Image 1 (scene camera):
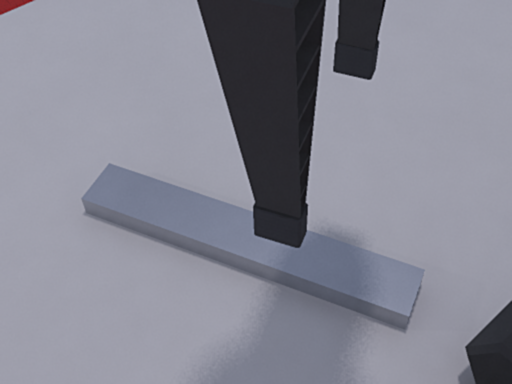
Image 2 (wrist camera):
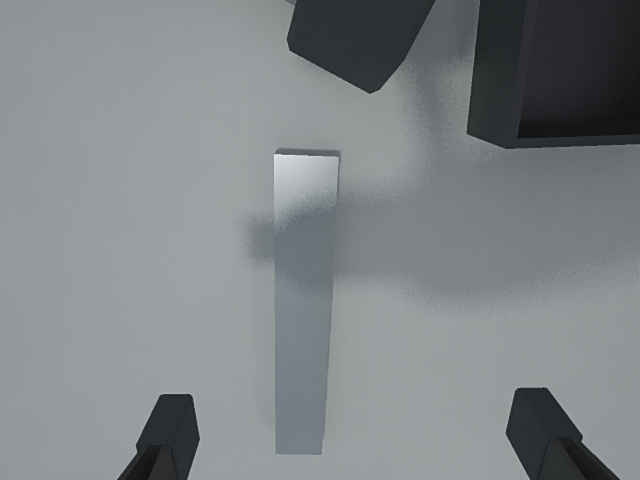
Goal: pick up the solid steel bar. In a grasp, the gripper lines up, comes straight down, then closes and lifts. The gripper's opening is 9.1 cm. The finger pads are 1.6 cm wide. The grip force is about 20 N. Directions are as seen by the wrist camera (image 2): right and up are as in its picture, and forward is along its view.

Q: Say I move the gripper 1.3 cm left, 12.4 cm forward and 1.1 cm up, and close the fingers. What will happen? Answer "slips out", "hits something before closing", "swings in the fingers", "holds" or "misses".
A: holds

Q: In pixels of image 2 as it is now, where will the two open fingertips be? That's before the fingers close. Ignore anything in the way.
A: [239, 307] and [389, 305]

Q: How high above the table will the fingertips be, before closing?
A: 0.5 cm

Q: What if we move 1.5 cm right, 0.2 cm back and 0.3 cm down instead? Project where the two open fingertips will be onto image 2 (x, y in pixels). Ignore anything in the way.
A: [248, 429] and [566, 423]

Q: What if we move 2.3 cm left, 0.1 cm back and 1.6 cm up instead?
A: [116, 364] and [432, 358]

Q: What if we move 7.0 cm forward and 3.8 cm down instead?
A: [243, 433] and [438, 429]

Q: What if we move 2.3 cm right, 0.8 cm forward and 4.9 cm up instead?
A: [278, 247] and [570, 242]

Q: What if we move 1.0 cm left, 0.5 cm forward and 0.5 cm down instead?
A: [170, 428] and [470, 422]

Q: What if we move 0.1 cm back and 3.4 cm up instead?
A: [195, 300] and [511, 295]

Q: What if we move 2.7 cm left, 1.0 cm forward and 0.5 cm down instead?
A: [120, 418] and [407, 413]

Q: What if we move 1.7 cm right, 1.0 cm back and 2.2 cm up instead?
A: [247, 352] and [589, 346]
